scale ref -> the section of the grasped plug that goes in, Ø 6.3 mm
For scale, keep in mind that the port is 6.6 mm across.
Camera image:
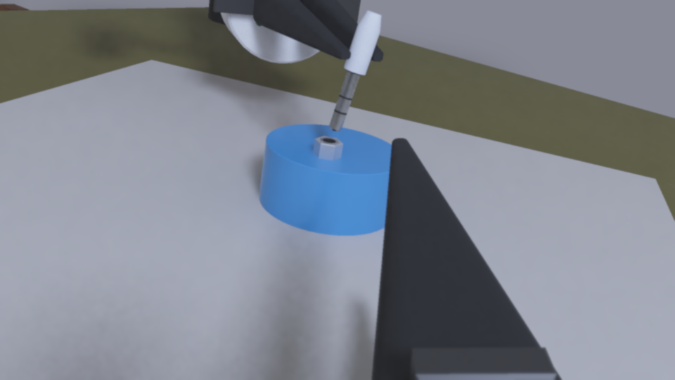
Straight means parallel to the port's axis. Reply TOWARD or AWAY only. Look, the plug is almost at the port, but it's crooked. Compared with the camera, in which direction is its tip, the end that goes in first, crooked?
TOWARD

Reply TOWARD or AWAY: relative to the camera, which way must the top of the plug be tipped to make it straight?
TOWARD

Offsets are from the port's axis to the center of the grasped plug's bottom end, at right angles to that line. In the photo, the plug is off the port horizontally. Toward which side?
The right side

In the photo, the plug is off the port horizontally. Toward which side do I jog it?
The left side

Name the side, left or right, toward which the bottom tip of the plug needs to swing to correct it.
right

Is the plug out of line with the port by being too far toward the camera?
No
